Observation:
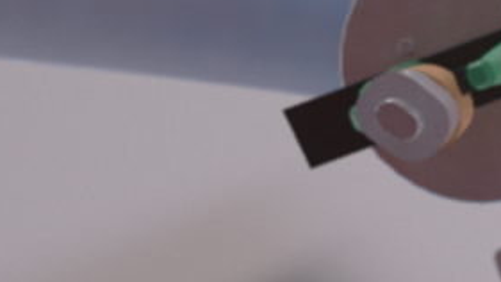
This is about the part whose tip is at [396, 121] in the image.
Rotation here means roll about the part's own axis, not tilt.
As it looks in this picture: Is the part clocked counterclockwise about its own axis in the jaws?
Yes
